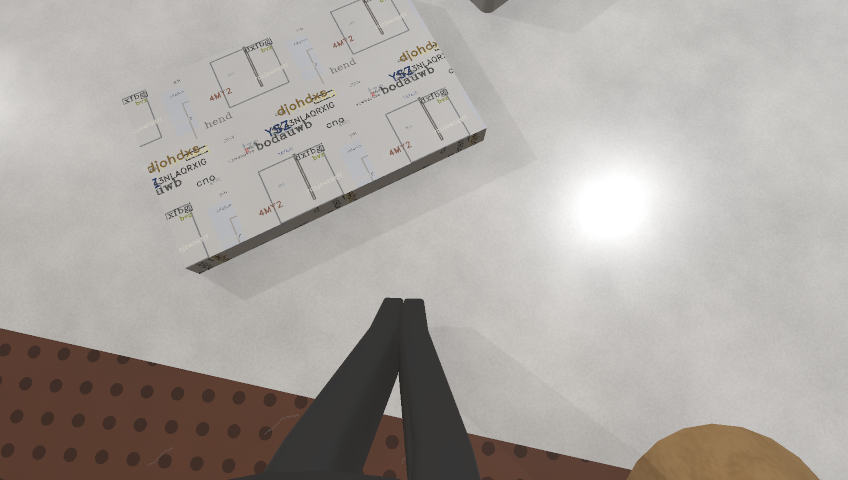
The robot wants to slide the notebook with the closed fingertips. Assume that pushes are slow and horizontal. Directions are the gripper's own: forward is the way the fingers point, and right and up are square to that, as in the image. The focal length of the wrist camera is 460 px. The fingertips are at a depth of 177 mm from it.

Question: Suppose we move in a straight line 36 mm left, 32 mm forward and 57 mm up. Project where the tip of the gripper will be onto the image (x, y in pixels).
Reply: (324, 162)

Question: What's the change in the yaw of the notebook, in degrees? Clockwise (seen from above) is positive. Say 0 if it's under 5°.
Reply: 0
